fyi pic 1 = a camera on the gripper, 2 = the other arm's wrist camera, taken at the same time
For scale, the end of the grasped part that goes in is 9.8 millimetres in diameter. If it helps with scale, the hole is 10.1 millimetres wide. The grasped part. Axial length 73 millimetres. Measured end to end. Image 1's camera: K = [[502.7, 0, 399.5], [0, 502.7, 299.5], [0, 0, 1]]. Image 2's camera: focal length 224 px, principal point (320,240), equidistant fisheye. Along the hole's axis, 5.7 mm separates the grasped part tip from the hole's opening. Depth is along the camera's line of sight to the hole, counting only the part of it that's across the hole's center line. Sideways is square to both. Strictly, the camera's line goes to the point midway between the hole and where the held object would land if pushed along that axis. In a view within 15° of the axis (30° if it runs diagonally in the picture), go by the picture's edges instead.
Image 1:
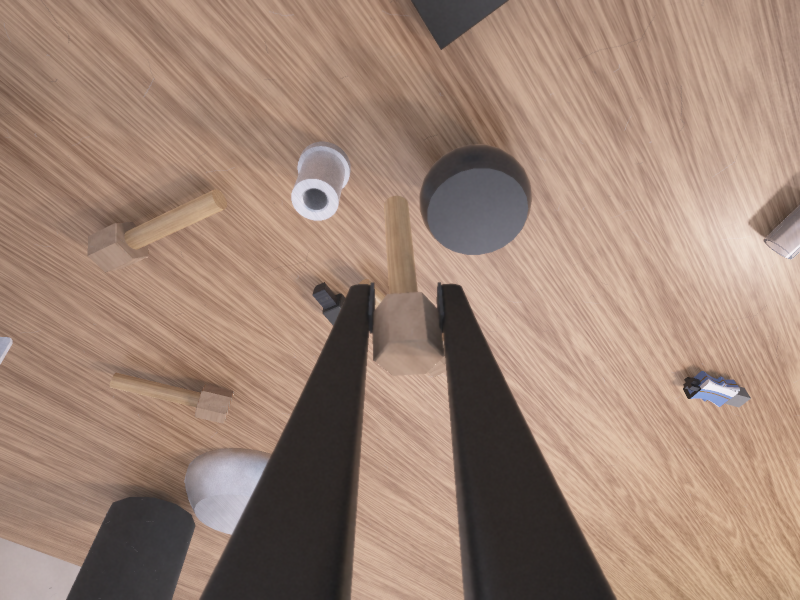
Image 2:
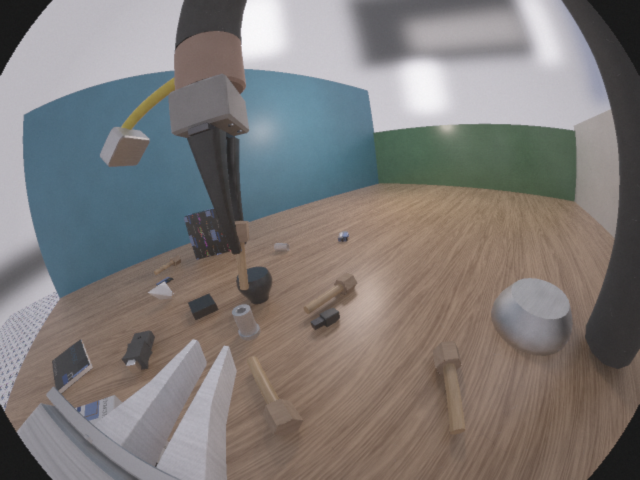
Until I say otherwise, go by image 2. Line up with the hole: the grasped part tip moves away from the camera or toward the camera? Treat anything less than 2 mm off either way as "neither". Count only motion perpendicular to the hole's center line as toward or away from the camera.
toward
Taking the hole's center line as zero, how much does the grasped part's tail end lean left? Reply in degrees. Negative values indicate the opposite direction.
-10
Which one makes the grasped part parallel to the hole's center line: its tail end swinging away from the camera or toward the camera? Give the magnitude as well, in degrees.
toward, 1°
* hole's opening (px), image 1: (314,200)
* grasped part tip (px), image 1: (396,205)
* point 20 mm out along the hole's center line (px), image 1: (307,226)
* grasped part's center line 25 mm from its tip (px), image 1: (399,249)
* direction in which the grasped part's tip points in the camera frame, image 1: [-0.06, -0.77, 0.64]
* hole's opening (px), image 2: (241,310)
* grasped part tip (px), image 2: (244,288)
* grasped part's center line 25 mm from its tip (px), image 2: (241,267)
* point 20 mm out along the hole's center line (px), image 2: (234,293)
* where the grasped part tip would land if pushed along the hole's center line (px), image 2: (245,292)
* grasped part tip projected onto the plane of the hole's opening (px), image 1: (396,198)
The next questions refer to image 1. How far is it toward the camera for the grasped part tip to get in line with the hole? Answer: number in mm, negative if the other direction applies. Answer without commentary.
-8
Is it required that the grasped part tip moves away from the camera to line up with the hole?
yes
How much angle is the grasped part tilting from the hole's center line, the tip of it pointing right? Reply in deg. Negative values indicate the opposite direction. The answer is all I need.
-7
